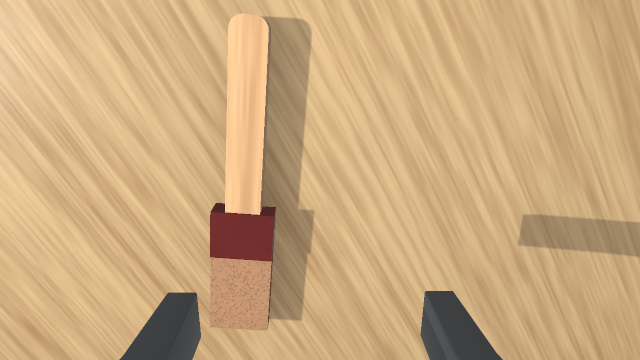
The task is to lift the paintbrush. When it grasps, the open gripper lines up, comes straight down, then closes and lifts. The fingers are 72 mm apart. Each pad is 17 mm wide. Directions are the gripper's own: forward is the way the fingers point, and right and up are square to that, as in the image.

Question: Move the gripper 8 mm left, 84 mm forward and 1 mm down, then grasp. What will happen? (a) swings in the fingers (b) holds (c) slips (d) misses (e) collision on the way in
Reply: e

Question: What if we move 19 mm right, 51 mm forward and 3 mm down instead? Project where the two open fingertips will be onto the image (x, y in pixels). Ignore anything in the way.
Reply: [272, 249] and [434, 248]
